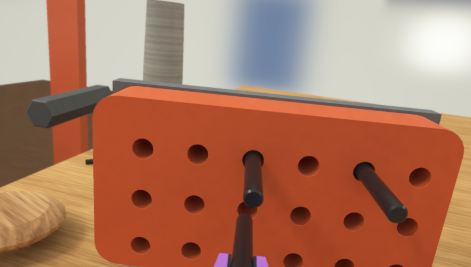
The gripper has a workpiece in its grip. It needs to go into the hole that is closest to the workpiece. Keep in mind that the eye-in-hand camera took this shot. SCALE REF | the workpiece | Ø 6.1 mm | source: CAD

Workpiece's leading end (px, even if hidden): [244, 220]
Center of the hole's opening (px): [247, 210]
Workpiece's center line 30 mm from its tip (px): [242, 254]
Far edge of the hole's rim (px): [247, 219]
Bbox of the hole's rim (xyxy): [237, 201, 257, 219]
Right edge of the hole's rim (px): [257, 210]
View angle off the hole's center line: 28 deg
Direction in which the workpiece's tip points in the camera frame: [0.04, -0.10, 0.99]
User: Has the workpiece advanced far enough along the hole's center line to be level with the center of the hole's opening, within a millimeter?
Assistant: No
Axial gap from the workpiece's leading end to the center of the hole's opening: 9.5 mm
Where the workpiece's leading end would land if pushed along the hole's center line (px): [244, 208]
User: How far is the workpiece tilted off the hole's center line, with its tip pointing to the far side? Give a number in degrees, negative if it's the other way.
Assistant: +10
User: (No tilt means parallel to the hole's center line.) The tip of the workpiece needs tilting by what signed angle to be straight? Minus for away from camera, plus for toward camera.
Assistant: +10°
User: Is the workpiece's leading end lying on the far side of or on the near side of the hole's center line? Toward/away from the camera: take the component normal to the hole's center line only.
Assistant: Near side
